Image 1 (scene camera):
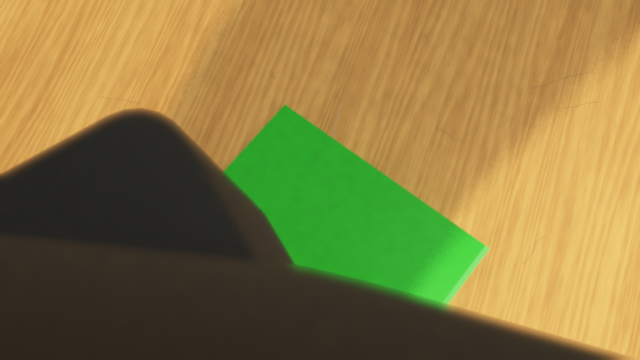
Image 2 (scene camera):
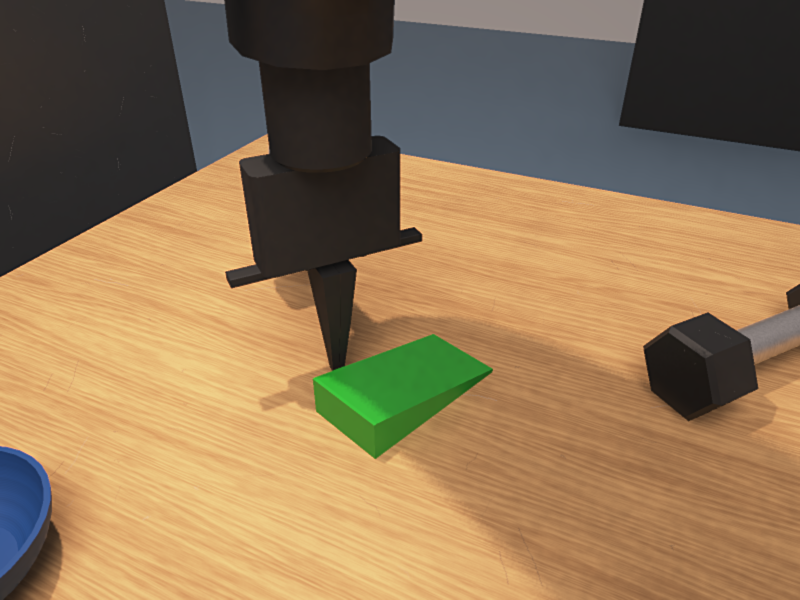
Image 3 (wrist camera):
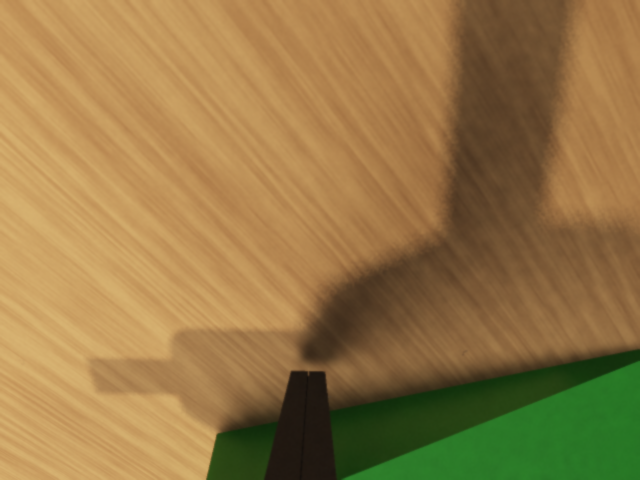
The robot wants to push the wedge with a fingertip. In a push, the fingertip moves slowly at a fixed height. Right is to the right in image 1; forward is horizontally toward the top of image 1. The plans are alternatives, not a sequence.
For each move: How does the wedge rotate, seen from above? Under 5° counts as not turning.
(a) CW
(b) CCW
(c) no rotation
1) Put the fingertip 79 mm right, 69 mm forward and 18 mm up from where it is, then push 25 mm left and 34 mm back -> a
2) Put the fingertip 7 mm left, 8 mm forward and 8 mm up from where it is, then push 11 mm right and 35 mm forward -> a
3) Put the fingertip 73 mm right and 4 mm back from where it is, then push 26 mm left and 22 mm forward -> c
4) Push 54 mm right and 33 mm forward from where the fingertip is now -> b
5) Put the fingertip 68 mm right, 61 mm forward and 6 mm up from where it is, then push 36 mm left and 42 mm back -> a
